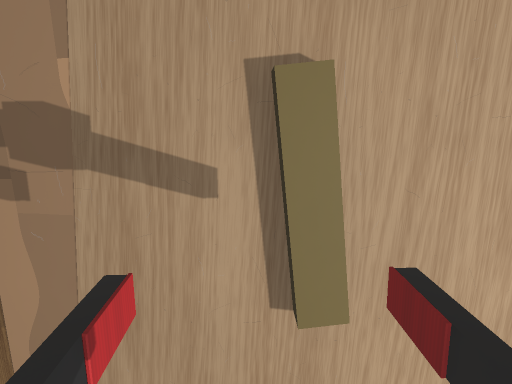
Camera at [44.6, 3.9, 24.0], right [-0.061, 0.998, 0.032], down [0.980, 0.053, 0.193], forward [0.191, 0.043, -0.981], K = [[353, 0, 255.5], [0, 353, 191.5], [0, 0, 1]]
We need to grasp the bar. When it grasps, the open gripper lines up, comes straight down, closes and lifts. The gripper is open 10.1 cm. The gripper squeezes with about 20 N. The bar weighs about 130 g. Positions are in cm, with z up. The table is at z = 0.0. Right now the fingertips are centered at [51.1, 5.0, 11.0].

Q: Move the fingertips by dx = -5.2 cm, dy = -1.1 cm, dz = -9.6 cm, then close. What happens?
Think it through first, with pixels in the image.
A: Open fingertips: [162, 144] and [321, 142]
Their height above the table: 1.5 cm
Way in: a finger hits the bar at [326, 128].
Answer: A finger hits the bar on the way in.
